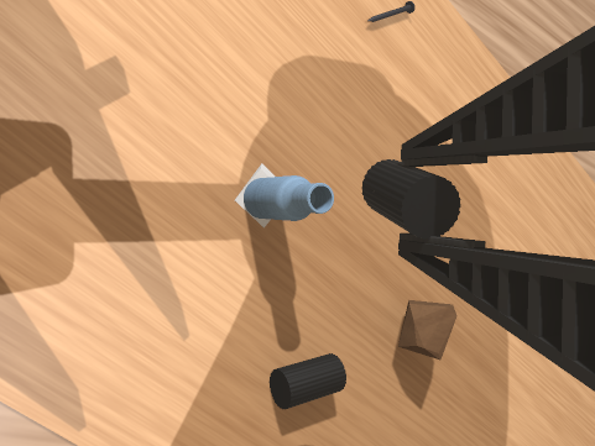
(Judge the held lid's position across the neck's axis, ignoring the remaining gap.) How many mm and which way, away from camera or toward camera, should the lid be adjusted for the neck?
1 mm away from the camera.
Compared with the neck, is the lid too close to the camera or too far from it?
Too close
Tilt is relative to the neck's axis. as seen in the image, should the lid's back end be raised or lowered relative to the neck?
it should be raised.
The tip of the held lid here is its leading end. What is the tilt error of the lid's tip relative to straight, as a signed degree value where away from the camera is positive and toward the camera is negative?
+13°
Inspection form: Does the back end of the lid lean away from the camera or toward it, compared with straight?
The back end leans 13° toward the camera.
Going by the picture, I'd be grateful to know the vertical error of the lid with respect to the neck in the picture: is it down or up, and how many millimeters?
Up, 4 mm
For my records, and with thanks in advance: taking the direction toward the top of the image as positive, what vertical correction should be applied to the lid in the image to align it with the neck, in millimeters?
-4 mm
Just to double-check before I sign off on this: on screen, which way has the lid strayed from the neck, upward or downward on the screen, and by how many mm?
Upward, 4 mm
